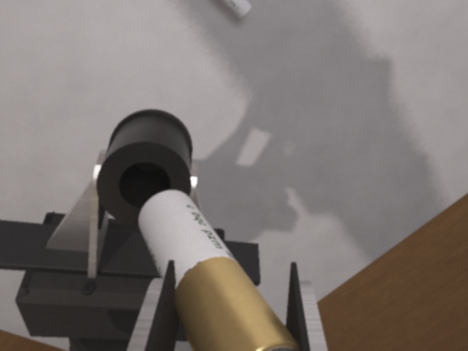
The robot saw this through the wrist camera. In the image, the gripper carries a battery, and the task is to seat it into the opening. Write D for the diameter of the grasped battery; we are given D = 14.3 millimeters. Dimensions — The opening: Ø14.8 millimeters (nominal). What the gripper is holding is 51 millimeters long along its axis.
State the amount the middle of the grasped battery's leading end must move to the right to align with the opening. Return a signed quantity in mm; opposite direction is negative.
-6.7
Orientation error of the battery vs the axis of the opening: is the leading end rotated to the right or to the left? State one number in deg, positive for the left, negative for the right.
18
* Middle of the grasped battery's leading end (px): (166,215)
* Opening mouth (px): (145,185)
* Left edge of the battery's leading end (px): (138,218)
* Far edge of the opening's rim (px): (142,208)
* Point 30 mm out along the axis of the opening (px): (134,244)
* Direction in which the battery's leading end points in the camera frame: [-0.46, -0.27, 0.85]
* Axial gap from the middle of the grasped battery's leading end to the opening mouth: 17.6 mm
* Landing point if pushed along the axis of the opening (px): (168,185)
